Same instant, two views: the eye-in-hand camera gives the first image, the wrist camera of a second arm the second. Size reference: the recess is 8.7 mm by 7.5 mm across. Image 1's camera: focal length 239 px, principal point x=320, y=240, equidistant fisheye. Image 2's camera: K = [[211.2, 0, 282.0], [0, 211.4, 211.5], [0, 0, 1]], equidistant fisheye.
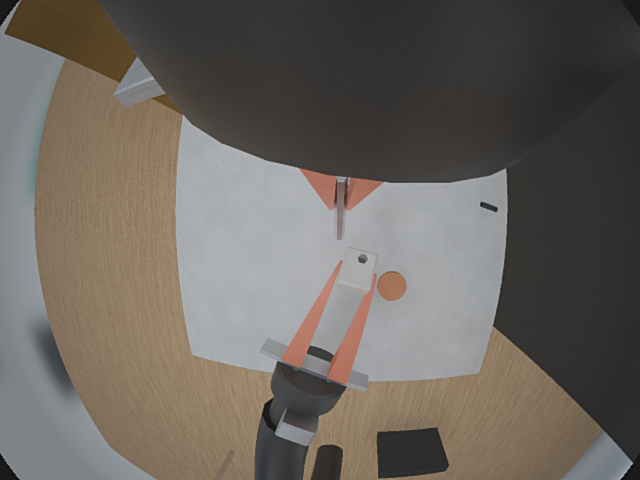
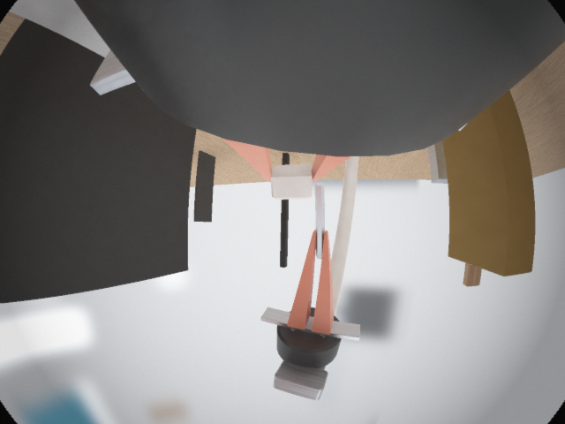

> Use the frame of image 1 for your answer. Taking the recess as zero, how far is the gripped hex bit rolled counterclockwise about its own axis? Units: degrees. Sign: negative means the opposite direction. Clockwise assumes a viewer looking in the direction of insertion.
15

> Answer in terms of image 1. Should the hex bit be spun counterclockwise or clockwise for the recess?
Clockwise

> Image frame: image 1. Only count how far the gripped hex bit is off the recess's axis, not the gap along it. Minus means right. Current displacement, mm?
22 mm

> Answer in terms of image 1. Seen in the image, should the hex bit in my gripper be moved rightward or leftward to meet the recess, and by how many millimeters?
Rightward, 22 mm

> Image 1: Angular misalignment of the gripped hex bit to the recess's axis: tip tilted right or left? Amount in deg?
2° right

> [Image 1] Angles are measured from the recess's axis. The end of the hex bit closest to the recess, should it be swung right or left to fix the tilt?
It should be swung left.

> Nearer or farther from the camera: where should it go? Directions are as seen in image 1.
nearer

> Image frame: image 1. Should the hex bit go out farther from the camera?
No
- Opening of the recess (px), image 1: x=362, y=258
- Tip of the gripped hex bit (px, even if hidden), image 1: x=339, y=236
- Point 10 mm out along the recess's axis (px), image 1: x=364, y=254
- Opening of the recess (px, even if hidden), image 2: x=291, y=188
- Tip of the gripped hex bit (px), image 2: x=319, y=184
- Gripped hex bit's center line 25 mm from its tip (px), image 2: x=320, y=212
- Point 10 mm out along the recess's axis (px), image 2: x=291, y=200
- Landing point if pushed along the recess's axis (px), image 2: x=319, y=182
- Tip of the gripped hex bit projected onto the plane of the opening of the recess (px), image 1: x=339, y=236

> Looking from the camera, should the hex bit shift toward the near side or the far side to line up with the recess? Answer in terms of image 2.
Near side

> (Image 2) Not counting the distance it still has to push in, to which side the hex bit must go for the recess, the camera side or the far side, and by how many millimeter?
To the camera side, 13 mm.
